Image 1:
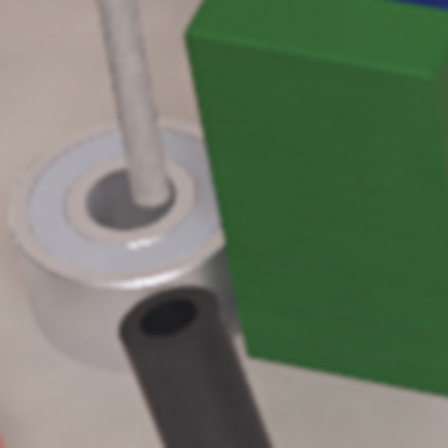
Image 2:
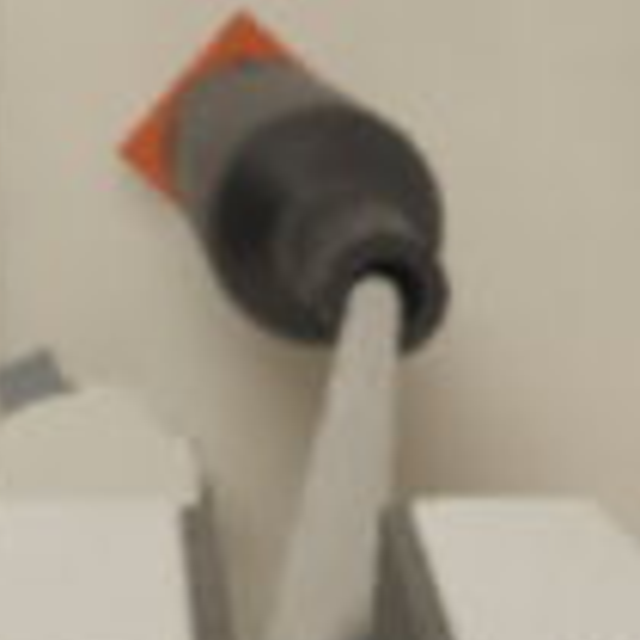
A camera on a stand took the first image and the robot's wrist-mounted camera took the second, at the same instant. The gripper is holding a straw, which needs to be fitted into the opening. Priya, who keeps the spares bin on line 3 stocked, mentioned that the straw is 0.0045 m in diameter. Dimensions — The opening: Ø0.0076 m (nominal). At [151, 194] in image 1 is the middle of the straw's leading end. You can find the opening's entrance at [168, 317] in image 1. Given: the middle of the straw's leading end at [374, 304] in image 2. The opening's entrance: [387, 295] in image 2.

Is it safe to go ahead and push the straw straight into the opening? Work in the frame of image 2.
Not yet. Swing the straw's tail end 10° to the right and 4° toward the bottom of the picture, pivoting on its leading end. Move the straw 4.5 mm to the right and 2.7 mm toward the bottom of the picture. Then slide it straight in.
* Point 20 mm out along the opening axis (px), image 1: [116, 181]
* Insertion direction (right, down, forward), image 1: [0.23, 0.68, 0.69]
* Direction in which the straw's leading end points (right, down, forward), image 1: [0.06, 0.65, 0.76]
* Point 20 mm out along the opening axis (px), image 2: [423, 335]
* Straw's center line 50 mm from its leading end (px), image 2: [361, 392]
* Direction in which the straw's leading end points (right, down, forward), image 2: [0.18, -0.12, 0.98]
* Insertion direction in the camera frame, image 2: [0.00, -0.19, 0.98]
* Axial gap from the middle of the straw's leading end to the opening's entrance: 19.0 mm
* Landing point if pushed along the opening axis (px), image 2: [344, 268]
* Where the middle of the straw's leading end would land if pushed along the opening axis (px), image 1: [200, 324]

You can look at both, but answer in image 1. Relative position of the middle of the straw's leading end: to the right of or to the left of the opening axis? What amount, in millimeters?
Right, 3.4 mm

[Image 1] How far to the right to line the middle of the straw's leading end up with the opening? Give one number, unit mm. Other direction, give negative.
-3.4

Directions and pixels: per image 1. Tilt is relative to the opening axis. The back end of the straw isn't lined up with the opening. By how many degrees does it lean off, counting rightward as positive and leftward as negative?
+9°
